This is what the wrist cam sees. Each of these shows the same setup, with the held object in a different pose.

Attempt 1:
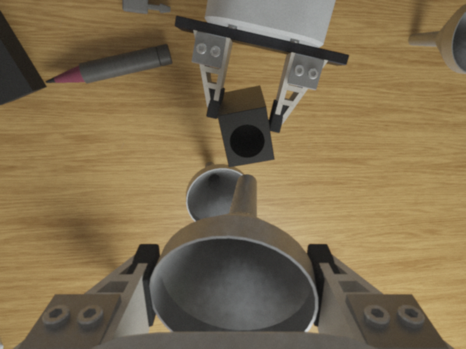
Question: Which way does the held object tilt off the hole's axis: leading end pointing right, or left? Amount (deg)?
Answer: right, 4.3°

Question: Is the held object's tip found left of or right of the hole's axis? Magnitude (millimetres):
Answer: left, 0.8 mm

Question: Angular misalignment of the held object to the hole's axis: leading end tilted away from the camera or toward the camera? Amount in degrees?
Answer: toward, 2.8°
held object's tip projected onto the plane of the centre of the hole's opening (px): (246, 164)

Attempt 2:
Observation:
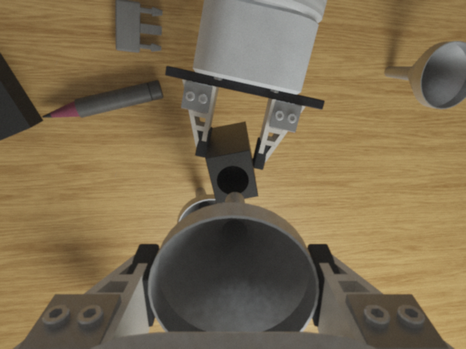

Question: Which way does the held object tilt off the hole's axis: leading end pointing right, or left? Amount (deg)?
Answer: right, 0.7°

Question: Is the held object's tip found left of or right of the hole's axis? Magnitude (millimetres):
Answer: right, 1.2 mm

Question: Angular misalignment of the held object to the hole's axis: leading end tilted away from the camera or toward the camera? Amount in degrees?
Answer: away, 6.7°
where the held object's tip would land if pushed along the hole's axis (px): (234, 177)

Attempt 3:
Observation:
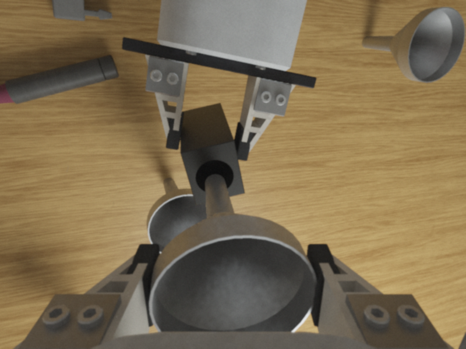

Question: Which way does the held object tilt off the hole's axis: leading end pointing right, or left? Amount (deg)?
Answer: right, 0.1°

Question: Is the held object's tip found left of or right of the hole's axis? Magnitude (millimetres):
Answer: left, 0.4 mm

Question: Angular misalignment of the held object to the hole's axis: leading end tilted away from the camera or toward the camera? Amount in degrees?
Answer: away, 0.4°
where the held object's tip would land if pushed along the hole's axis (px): (214, 181)

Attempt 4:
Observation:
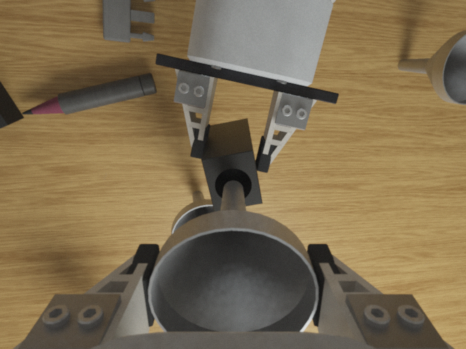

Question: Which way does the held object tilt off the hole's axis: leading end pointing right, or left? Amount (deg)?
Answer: 0.0°

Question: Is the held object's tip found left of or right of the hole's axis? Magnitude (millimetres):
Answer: 0.0 mm

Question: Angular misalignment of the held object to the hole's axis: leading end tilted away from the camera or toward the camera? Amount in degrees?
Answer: 0.0°
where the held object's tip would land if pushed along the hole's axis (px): (233, 185)

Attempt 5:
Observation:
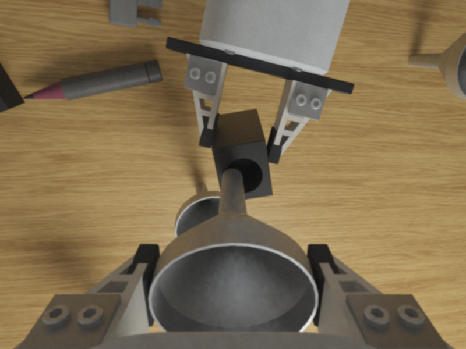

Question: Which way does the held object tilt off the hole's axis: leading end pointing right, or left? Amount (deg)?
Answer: left, 0.2°

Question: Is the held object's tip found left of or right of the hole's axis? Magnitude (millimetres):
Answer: left, 5.8 mm

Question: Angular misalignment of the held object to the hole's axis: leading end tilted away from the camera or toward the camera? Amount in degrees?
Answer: toward, 6.5°
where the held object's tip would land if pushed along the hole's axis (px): (232, 175)

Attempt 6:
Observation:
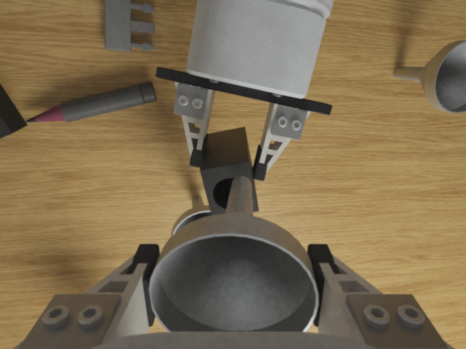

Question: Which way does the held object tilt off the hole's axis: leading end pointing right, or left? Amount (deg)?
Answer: right, 3.5°

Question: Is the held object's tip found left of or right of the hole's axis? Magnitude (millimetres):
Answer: right, 6.0 mm

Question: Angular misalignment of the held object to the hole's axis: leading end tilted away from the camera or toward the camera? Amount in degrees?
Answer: toward, 2.5°
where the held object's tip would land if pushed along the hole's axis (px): (241, 177)

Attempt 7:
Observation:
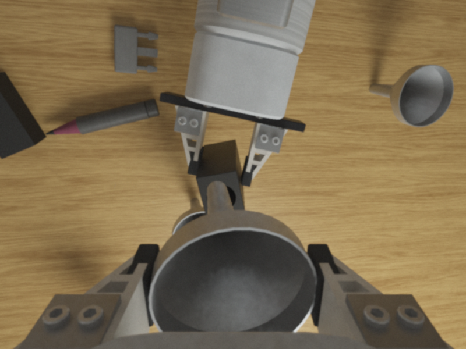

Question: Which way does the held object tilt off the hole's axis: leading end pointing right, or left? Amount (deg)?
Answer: left, 6.8°

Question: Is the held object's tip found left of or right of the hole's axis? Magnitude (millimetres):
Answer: left, 3.0 mm

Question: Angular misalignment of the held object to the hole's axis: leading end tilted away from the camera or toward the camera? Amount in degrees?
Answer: away, 0.7°
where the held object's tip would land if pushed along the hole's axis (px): (219, 160)

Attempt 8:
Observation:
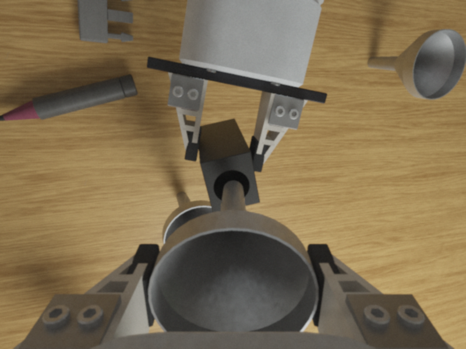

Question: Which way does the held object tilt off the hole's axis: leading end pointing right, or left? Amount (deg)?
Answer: right, 6.5°

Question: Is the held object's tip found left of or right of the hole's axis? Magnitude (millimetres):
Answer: right, 0.4 mm

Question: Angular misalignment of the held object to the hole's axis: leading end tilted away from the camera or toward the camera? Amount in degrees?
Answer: away, 2.4°
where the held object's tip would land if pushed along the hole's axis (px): (231, 183)
